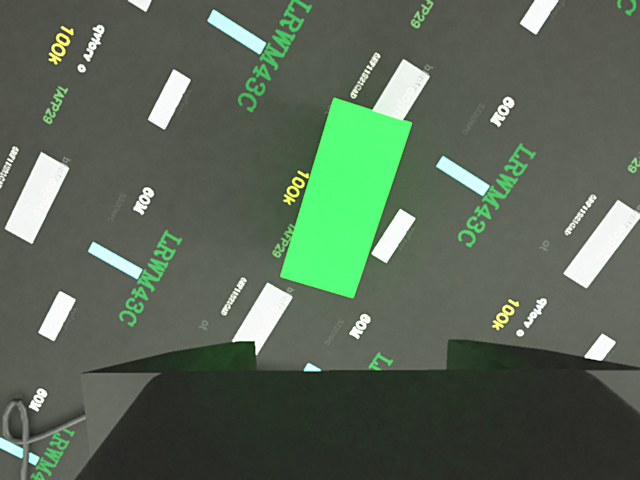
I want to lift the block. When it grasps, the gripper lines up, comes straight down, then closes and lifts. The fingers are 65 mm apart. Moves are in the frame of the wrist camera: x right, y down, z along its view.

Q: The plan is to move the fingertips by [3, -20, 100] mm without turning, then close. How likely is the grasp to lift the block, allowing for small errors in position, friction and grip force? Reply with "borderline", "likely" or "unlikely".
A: borderline

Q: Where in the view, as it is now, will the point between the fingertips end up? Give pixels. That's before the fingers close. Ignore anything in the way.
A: [344, 276]

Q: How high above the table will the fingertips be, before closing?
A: 37 mm

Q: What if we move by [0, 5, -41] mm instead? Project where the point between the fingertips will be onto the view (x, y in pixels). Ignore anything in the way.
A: [363, 425]

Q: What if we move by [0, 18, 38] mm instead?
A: [345, 376]

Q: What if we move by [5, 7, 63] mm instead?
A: [352, 337]

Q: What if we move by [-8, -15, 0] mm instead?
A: [327, 314]

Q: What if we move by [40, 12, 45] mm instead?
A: [433, 359]

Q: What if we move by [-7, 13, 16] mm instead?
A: [329, 382]

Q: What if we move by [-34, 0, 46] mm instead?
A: [267, 330]

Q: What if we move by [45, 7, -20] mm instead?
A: [509, 401]
